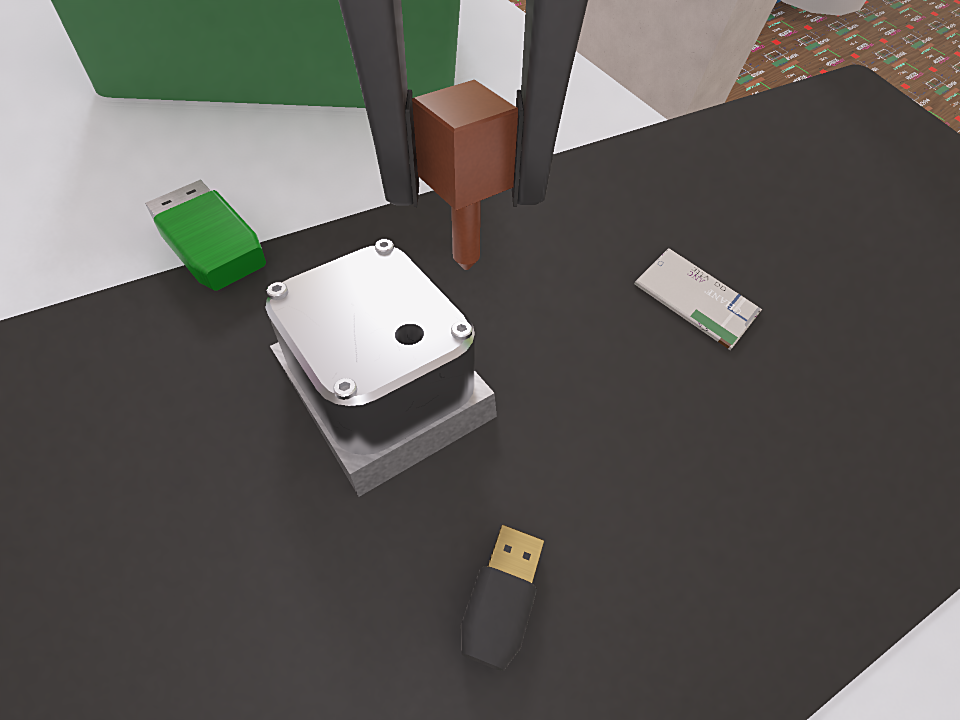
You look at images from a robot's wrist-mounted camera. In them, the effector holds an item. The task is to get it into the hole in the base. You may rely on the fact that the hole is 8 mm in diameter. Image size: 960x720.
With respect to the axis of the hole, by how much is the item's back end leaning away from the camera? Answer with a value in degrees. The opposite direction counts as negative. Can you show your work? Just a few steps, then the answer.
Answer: Tip at (466, 268)
30 mm back along its center line: (465, 158)
If it were straight, that would be at (464, 158)
The difference has a component of 0.0 px towards the camera
At about 2.6 px/mm, that's 0.0 / 2.6 = 0.0 mm
Its back end leans asin(0.0 / 30) = 0° that way
=> 0

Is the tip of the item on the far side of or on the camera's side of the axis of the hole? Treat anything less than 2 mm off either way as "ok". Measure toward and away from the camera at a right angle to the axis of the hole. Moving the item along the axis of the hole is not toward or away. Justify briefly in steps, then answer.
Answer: Tip at (466, 268), hole at (409, 334)
Gap along the axis ≈ 18.7 mm
Pushed straight in, it lands at (467, 320)
Its miss has a component of 10.1 px away from the camera
Scale that way ≈ 2.69 px/mm
Offset = 10.1 / 2.69 = 3.8 mm
=> Far side

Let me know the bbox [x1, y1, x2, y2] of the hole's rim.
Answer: [394, 323, 424, 345]

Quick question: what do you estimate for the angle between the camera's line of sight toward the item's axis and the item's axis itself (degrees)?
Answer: 49°

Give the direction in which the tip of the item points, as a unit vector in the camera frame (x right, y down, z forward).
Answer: [-0.01, 0.64, 0.76]
